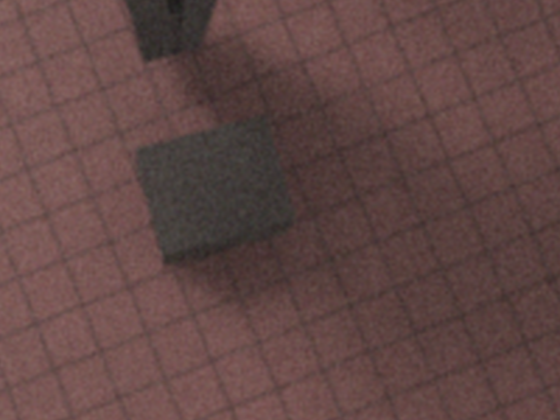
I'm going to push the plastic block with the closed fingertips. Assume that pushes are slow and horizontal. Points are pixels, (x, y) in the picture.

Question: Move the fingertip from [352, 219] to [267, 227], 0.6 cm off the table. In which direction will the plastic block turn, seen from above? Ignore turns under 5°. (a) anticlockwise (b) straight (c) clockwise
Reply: c
